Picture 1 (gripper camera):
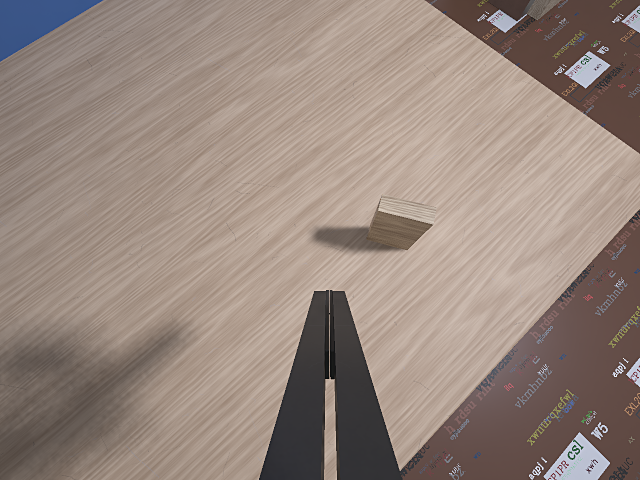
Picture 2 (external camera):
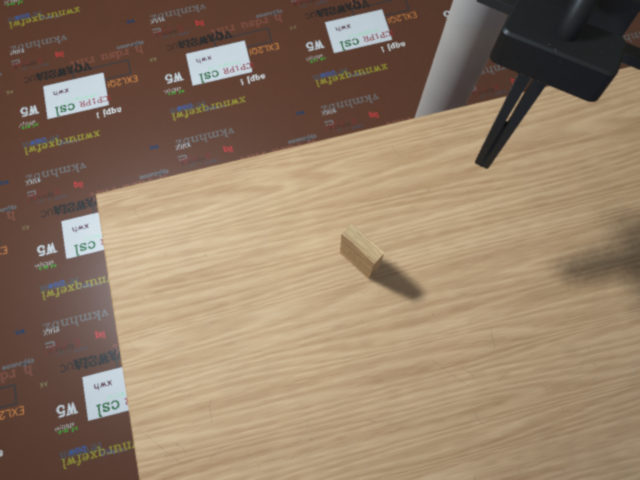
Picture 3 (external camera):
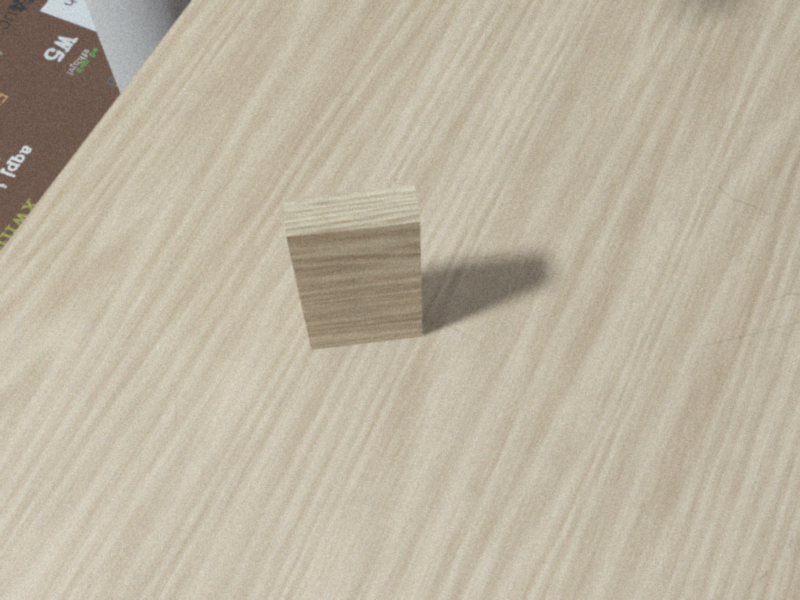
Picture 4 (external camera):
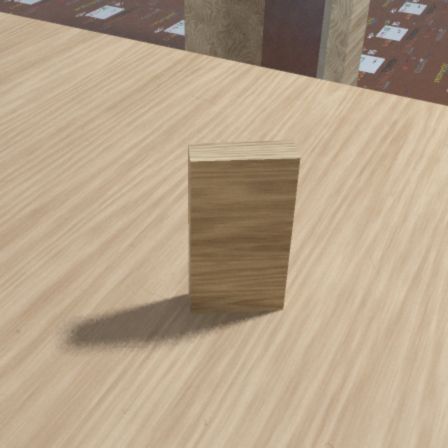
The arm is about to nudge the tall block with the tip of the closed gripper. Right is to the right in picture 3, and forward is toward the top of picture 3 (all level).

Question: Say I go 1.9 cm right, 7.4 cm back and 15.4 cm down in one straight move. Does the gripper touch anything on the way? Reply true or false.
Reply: false
